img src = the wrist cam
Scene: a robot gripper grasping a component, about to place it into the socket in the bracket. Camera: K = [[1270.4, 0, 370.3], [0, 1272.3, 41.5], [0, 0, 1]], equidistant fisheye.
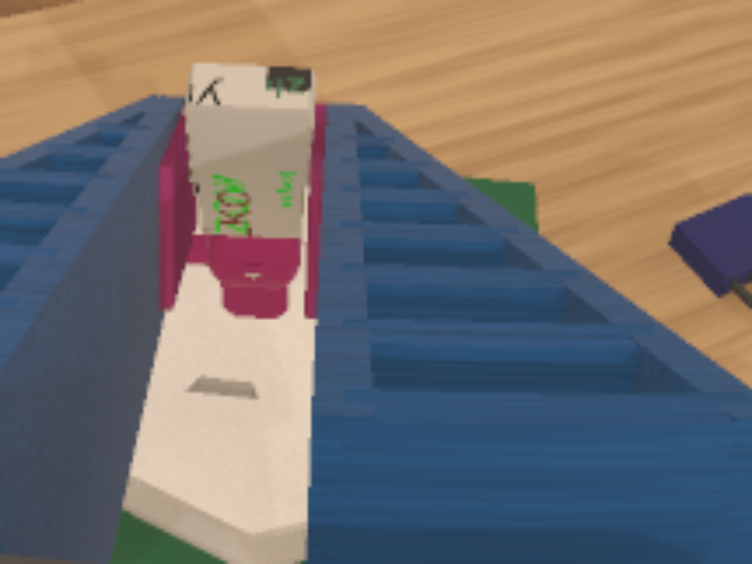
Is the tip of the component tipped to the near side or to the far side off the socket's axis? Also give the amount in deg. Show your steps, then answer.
If it were straight, the component would be seen about 40° from end-on
It's seen about 35° from end-on
Its tail end leans 40 - 35 = 5° to the near side, so its tip points to the far side
Answer: 5° to the far side

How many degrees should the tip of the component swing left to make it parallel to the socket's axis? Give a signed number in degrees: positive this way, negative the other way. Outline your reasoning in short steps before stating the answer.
Tip at (256, 314)
30 mm back along its center line: (252, 173)
If it were straight, that would be at (261, 159)
The difference has a component of 9.0 px left
At about 8.14 px/mm, that's 9.0 / 8.14 = 1.1 mm
Its tail end leans asin(1.1 / 30) = 2° that way, so its tip points right
Answer: 2

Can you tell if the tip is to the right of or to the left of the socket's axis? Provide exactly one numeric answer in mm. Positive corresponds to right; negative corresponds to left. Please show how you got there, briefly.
Tip at (256, 314), socket at (223, 386)
Gap along the axis ≈ 16.1 mm
Pushed straight in, it lands at (253, 382)
Its miss has a component of 30.6 px right
Scale that way ≈ 6.71 px/mm
Offset = 30.6 / 6.71 = 4.6 mm
Answer: 4.6
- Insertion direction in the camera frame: [-0.09, 0.79, 0.61]
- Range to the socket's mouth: 19.1 cm
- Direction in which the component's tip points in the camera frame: [-0.05, 0.73, 0.68]
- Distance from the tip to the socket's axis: 4.6 mm
